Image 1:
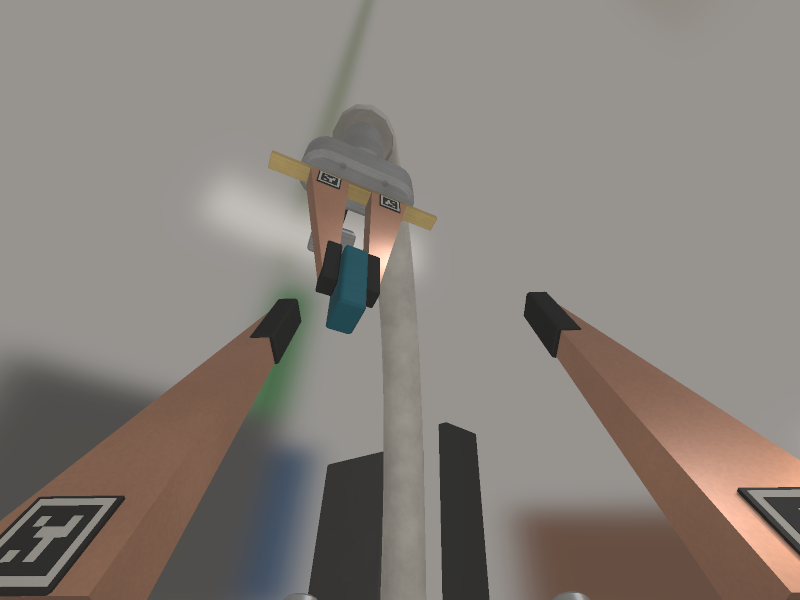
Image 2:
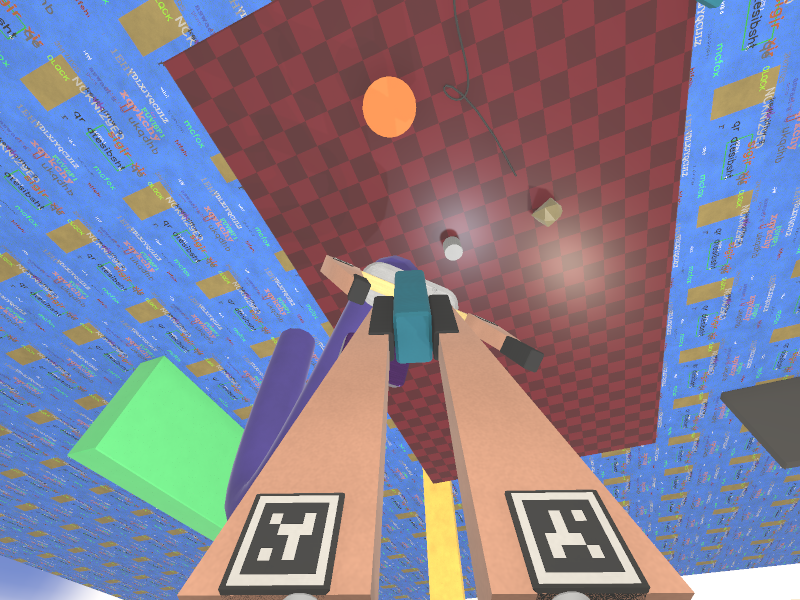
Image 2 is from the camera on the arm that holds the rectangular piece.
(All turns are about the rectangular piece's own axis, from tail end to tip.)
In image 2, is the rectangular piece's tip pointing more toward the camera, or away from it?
away
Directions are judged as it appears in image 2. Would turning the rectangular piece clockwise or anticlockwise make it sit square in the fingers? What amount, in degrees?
clockwise, 2°
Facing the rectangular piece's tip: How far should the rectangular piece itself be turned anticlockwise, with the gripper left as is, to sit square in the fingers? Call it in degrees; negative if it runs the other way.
2
